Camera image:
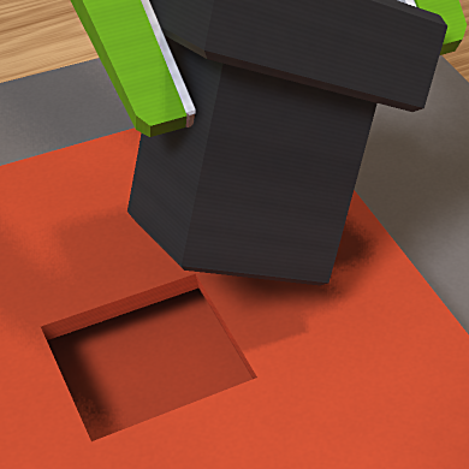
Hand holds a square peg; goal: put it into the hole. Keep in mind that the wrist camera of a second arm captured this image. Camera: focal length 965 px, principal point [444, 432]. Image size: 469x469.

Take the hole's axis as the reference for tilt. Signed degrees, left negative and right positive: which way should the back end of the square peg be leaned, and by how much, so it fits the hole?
-24°
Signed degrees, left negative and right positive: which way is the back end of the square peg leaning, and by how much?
+24°
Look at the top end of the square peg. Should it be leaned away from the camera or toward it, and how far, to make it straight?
Toward the camera, 23 degrees
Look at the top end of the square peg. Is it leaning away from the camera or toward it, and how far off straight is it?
Away from the camera, 23 degrees
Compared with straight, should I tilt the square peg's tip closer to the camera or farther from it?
Farther from the camera.
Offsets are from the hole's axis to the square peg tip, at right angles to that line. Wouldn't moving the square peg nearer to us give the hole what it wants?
Yes
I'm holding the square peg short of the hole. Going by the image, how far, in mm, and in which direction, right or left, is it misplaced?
15 mm, right
